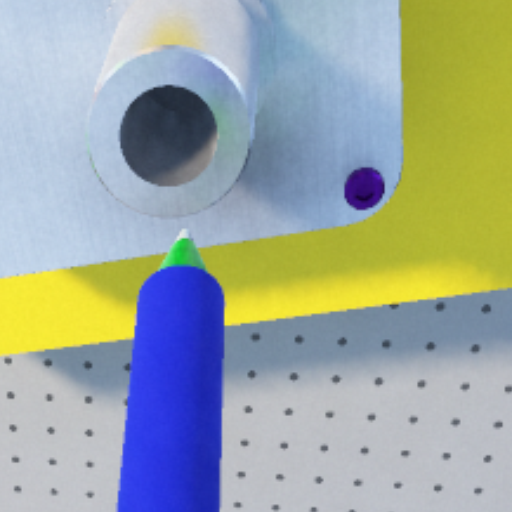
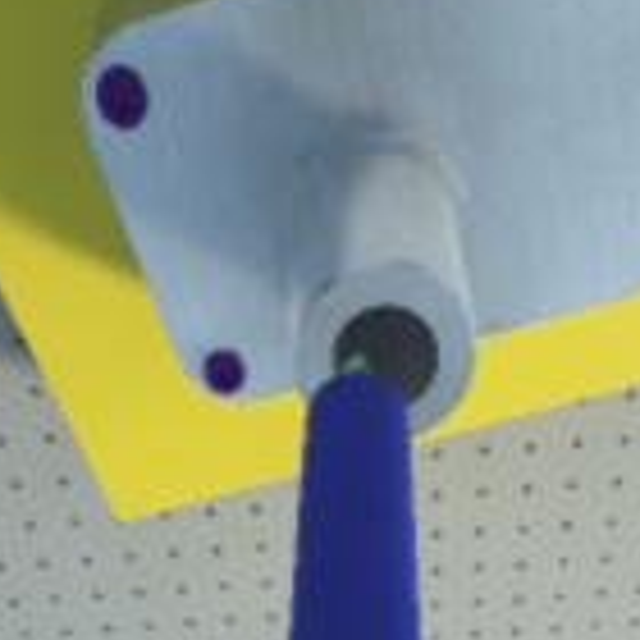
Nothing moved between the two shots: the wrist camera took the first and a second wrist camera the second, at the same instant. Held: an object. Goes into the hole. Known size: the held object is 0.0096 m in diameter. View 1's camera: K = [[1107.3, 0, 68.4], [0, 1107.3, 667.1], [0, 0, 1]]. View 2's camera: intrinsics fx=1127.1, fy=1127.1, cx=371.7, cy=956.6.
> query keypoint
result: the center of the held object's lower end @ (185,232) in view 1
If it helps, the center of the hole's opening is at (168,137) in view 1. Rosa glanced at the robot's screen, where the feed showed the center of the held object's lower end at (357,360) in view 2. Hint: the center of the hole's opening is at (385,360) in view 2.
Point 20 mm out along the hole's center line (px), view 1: (152,212)
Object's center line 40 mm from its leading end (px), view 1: (170,469)
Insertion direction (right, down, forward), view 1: [0.15, -0.73, 0.67]
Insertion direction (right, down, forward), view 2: [-0.06, -0.84, 0.55]
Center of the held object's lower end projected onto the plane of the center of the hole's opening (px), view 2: (352,302)
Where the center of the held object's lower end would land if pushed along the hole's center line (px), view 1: (192,191)
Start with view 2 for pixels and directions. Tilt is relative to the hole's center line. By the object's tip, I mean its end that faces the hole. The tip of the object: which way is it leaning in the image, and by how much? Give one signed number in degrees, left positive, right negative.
-2.3°
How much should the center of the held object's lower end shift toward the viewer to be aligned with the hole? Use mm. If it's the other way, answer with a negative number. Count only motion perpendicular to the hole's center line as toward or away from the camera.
-6.5
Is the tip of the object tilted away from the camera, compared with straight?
Yes
